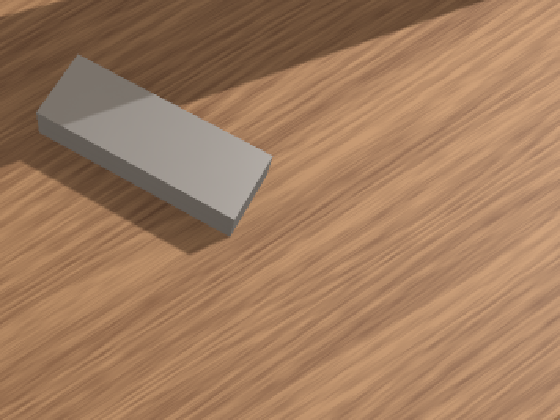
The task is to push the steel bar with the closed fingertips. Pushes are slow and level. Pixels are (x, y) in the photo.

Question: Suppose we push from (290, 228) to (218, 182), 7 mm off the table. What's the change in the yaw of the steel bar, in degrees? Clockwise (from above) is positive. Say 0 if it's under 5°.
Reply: 0
